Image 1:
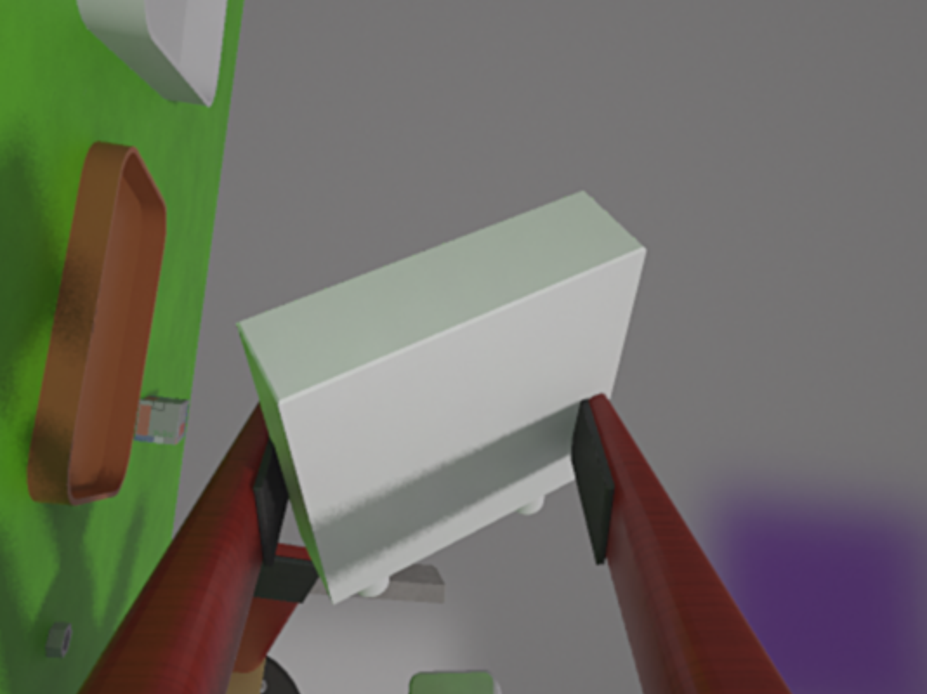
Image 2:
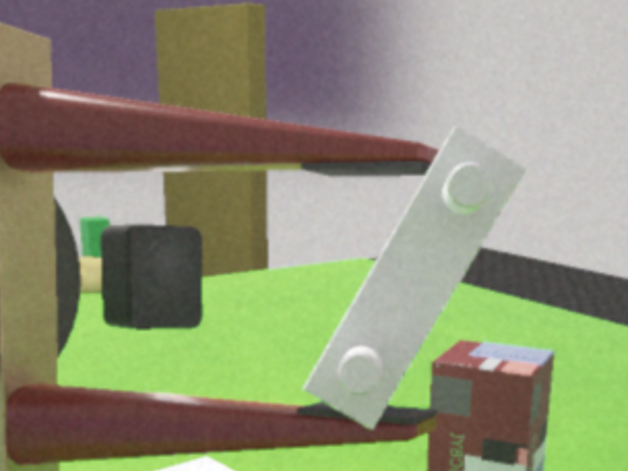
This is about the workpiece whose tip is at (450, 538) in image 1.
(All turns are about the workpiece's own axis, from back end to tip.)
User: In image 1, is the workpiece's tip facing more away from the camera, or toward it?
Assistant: away

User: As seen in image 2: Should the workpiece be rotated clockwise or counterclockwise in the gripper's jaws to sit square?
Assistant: counterclockwise
